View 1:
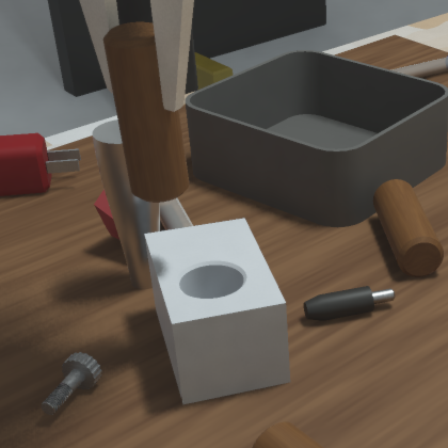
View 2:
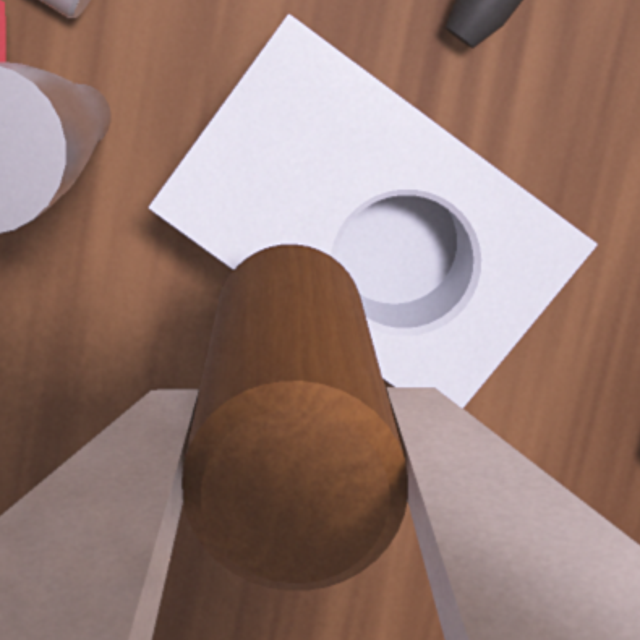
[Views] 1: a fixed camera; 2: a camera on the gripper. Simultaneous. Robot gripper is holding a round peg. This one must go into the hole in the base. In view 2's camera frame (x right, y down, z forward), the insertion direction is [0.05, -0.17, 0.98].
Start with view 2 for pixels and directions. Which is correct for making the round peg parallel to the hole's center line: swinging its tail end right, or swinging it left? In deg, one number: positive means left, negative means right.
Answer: 0.3
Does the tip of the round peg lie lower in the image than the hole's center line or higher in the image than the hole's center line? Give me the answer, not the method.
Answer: lower
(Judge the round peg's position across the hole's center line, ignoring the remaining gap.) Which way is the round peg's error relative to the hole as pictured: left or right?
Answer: Left
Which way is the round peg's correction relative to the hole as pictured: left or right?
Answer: Right
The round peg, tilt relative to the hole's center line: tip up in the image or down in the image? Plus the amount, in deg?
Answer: up, 2.1°
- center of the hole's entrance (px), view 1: (211, 279)
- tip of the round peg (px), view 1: (160, 190)
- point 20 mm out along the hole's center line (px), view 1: (206, 234)
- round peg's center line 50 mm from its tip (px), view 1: (140, 64)
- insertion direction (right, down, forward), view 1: [-0.01, 0.82, 0.57]
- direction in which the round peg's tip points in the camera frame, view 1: [0.01, 0.80, 0.60]
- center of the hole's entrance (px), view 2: (405, 263)
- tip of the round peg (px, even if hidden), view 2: (289, 310)
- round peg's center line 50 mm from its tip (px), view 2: (293, 446)
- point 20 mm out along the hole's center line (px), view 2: (419, 289)
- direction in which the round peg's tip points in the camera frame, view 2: [0.05, -0.21, 0.98]
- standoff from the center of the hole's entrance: 32.3 mm
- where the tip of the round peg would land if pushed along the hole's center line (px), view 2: (289, 266)
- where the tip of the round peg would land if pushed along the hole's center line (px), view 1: (170, 263)
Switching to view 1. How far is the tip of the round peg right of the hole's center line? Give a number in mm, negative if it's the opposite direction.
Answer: -14.8
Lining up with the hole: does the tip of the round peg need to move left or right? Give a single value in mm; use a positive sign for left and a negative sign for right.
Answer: -14.8
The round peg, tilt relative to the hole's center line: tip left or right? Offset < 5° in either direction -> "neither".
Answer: neither
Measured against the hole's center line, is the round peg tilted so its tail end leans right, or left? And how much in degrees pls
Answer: left, 1.3°
